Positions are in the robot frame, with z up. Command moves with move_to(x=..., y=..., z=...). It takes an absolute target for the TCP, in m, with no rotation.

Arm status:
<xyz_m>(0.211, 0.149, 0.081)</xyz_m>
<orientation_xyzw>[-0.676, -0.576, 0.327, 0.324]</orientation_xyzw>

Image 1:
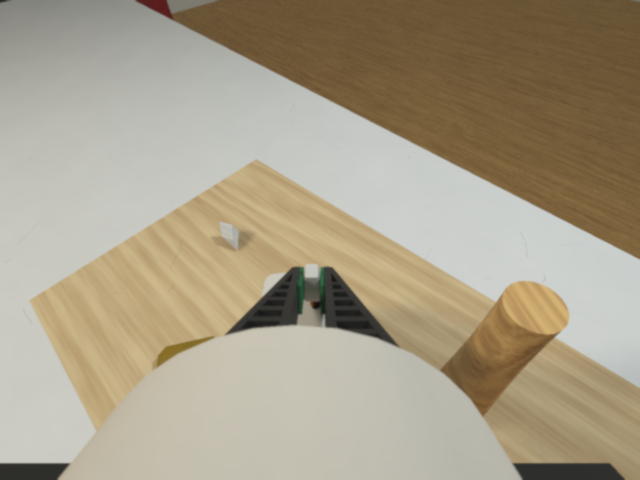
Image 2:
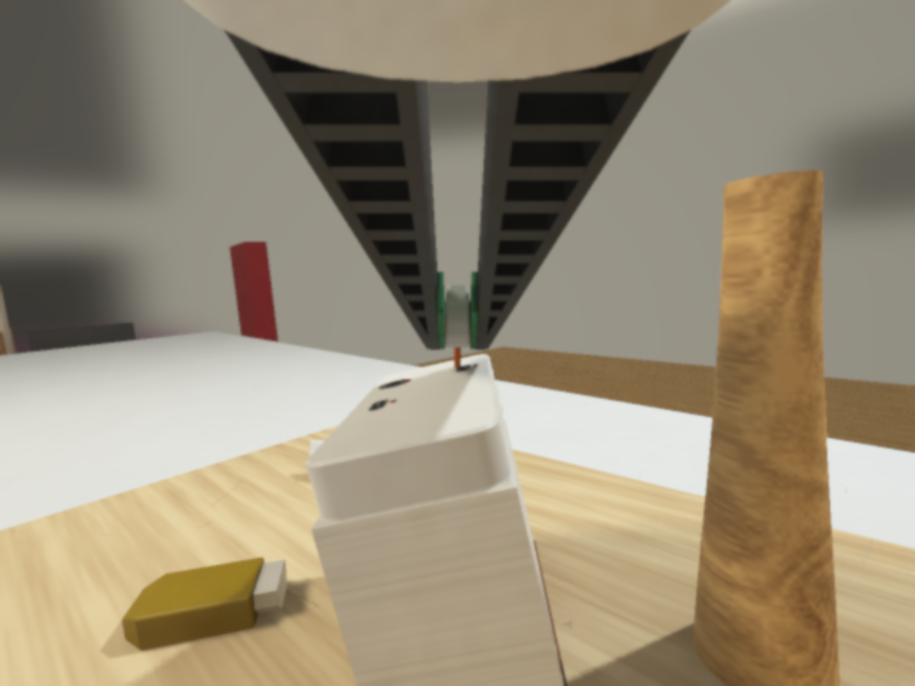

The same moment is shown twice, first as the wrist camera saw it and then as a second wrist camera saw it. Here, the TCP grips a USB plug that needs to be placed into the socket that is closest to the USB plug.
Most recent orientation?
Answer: [-0.676, -0.576, 0.327, 0.324]
